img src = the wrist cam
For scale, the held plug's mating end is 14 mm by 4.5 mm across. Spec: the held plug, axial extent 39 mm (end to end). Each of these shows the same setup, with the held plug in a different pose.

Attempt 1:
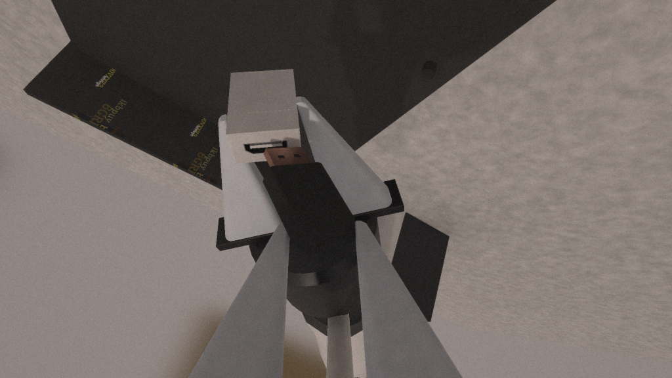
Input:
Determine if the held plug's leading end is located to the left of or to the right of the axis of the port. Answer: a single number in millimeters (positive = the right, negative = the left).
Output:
5.3
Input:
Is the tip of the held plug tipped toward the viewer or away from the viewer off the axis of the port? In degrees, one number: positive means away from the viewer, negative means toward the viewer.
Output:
-3.7

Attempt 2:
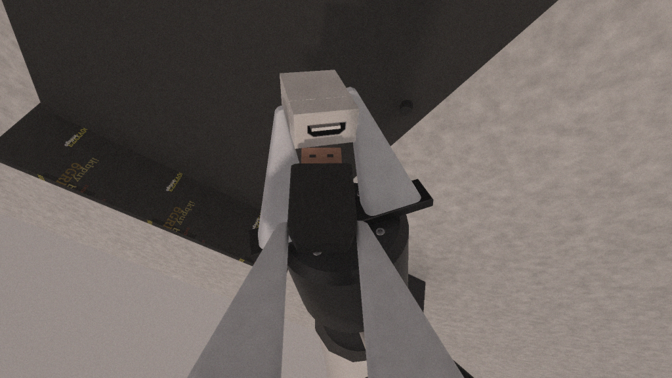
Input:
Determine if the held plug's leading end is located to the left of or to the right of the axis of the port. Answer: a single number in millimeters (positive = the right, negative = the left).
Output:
-4.9
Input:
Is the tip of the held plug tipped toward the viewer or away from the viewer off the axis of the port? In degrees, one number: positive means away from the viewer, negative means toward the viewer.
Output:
-3.9
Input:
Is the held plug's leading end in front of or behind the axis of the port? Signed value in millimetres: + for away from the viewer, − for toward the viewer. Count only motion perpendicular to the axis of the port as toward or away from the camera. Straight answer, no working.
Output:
2.6

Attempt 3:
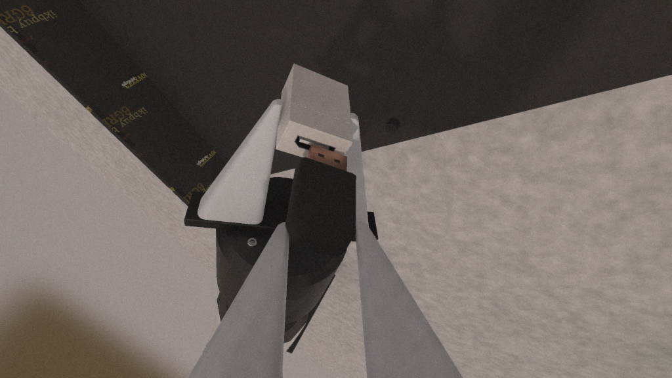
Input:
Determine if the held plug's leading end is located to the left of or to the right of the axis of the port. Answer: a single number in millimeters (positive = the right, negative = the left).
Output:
4.7
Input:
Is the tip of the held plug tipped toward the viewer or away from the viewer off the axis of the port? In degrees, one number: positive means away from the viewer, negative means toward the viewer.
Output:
2.3
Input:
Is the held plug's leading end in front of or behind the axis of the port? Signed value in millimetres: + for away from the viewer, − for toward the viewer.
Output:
3.1

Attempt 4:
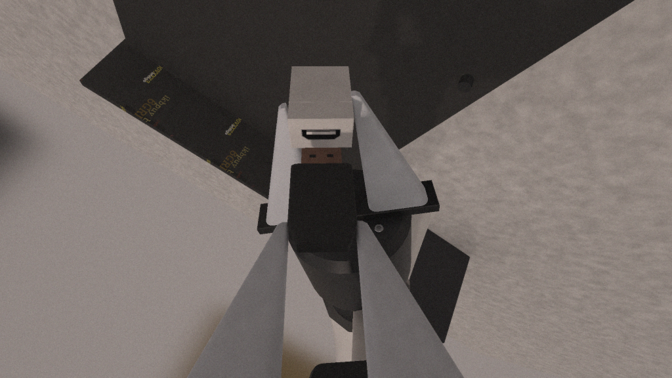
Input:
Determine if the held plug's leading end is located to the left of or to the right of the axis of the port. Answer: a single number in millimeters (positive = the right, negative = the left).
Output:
0.0
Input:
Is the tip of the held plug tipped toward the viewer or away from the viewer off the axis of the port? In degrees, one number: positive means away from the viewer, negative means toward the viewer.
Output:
0.0
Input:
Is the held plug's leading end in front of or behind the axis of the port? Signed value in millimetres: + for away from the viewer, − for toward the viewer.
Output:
0.0

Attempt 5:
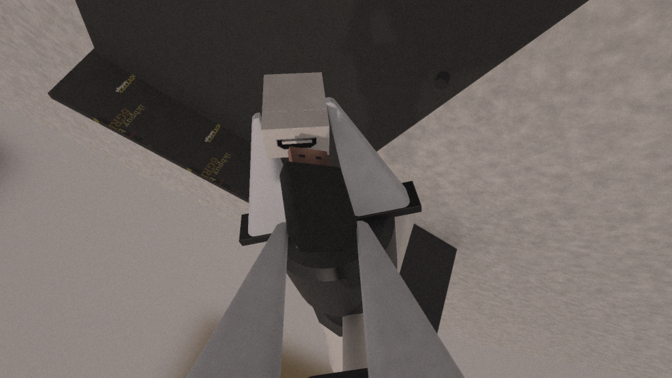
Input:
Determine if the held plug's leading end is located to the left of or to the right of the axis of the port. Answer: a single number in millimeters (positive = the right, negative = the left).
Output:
3.2
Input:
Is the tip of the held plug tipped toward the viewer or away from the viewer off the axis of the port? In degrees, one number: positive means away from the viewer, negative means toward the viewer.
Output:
0.2
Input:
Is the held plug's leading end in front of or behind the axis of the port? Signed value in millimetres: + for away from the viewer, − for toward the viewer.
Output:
-0.6

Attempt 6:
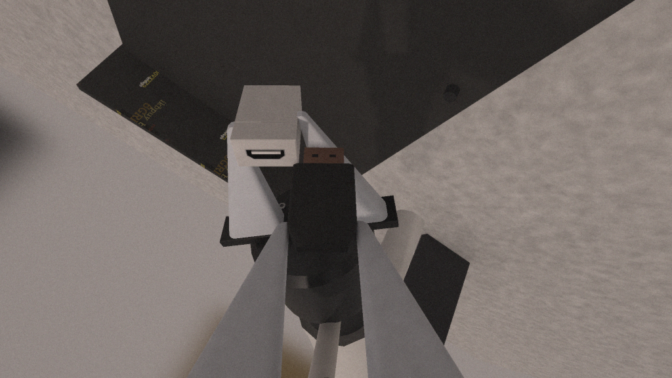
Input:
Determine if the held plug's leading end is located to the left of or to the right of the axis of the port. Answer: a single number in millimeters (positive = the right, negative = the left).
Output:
21.5
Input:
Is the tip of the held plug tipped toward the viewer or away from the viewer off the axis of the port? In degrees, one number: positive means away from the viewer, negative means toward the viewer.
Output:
-0.8
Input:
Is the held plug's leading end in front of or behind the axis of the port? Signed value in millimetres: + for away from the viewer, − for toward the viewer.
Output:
-9.3

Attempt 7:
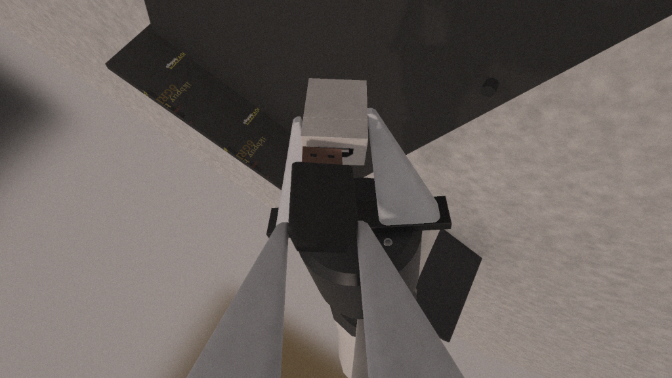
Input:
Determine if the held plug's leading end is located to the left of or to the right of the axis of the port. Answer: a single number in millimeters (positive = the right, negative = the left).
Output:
-4.6
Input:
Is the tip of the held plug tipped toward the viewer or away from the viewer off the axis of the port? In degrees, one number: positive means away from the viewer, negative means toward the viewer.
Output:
2.0
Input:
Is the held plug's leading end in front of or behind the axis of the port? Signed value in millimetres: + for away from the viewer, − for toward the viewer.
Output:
-2.7

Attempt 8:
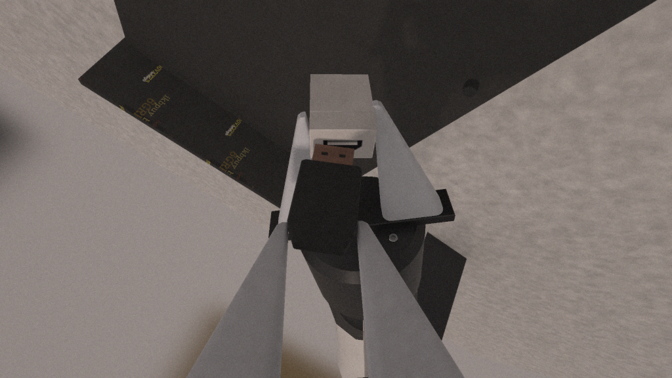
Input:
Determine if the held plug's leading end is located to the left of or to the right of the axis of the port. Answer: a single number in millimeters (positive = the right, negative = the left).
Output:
-3.0
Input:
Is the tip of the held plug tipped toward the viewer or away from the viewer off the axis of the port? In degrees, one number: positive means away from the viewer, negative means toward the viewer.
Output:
-1.6
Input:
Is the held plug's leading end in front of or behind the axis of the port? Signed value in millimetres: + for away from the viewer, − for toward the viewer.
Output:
-1.8
